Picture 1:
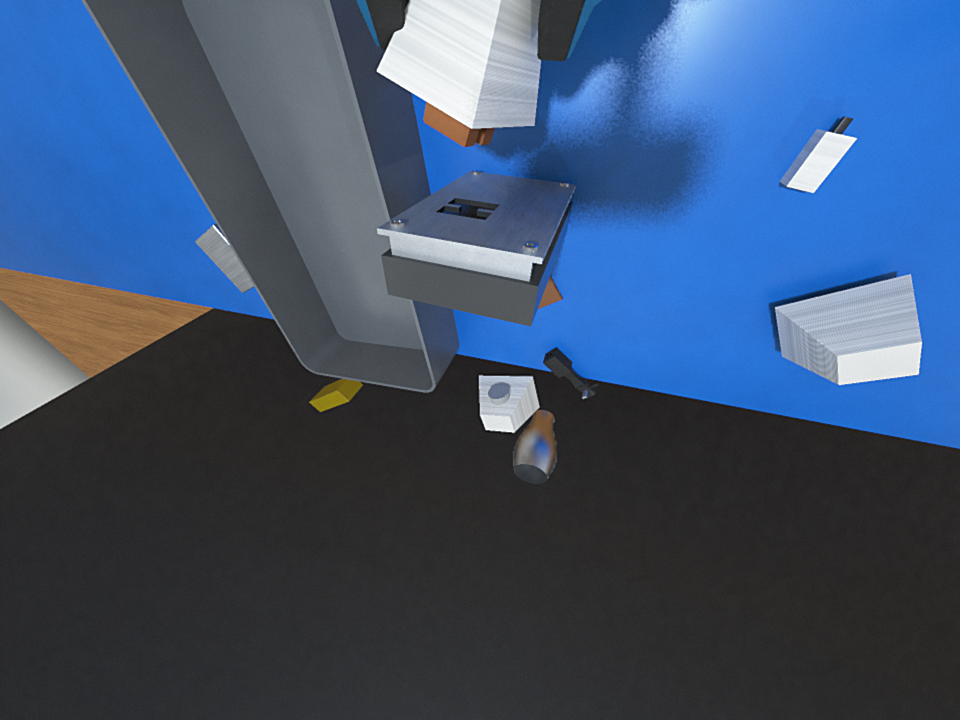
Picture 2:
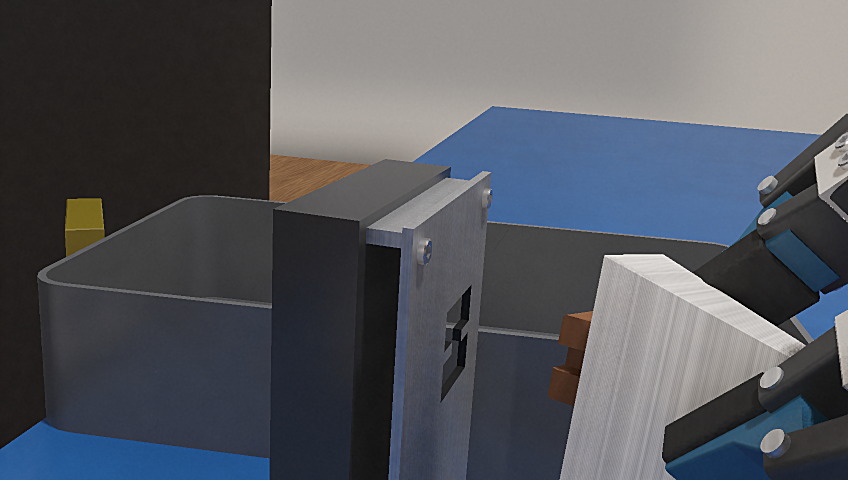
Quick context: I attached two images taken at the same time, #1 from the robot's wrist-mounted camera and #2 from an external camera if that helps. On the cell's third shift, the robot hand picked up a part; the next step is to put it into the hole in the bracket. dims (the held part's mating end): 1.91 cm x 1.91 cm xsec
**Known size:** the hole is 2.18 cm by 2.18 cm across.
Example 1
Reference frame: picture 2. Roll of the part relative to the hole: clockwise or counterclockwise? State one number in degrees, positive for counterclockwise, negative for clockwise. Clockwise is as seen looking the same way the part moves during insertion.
-12
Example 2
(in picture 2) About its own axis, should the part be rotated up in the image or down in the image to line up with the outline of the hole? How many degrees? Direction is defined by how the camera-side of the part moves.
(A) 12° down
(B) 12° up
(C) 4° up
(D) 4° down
A
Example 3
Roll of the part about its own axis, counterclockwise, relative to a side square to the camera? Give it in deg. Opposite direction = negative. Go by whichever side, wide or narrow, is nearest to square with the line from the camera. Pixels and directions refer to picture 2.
12
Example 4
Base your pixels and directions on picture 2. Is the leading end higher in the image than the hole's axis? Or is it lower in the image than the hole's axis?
Higher
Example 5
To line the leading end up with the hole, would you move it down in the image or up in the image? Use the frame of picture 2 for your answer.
Down
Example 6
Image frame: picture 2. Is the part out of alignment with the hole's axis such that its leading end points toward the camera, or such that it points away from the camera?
Away
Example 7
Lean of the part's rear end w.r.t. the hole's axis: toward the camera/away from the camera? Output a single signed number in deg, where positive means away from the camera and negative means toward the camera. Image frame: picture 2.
-17
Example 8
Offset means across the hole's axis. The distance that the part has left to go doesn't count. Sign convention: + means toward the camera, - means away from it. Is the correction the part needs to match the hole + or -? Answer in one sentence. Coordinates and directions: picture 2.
The correction is +.
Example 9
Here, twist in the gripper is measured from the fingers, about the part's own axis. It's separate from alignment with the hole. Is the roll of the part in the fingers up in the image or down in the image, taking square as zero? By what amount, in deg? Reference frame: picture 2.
Up, 31°
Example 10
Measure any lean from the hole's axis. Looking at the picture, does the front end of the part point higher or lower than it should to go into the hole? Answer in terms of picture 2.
higher
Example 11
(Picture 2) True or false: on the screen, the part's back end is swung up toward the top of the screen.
False
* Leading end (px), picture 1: (457, 134)
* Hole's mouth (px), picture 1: (469, 208)
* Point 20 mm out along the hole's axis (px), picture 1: (469, 154)
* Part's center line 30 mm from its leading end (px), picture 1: (484, 28)
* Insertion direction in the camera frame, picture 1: [-0.05, 0.74, 0.67]
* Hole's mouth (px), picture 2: (456, 341)
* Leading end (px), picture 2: (572, 351)
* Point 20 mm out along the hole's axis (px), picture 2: (541, 356)
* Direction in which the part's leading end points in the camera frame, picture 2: [-0.82, -0.20, 0.54]
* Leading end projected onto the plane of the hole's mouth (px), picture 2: (462, 332)
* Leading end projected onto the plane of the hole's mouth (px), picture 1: (458, 206)
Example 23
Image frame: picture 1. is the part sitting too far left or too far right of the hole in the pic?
too far left
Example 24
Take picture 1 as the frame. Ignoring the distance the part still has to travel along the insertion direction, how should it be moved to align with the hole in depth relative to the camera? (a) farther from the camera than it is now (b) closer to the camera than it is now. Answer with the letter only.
b
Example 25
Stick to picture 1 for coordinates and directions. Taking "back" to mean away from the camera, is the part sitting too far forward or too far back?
too far back
